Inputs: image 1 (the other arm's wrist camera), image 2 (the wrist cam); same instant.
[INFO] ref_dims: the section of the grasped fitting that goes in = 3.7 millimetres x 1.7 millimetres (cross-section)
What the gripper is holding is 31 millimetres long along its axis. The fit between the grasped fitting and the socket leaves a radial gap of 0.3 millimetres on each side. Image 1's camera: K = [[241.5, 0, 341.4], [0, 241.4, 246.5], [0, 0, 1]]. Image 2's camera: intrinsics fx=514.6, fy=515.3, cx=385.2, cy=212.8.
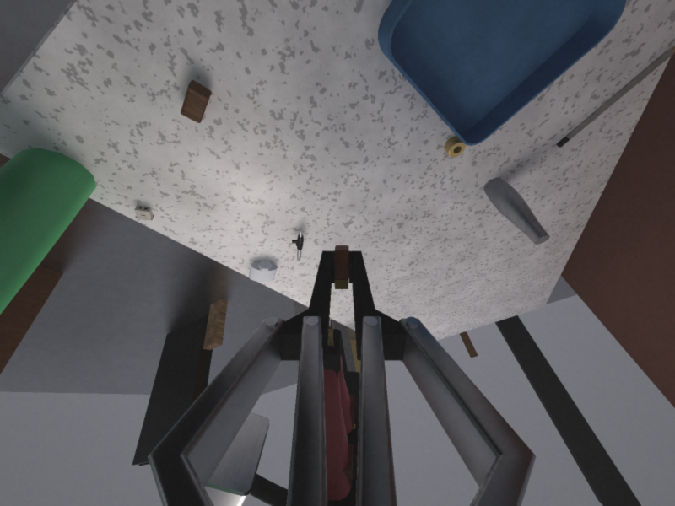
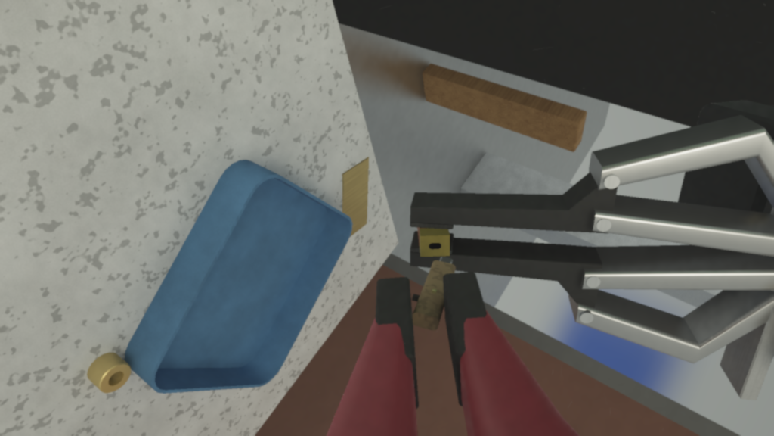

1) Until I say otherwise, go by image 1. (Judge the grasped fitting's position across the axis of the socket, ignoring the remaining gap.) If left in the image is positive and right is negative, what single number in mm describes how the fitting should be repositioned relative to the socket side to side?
-7.9 mm
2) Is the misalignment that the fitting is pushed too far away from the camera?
No
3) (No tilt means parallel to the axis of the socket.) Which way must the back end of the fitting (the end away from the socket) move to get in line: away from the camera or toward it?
Toward it
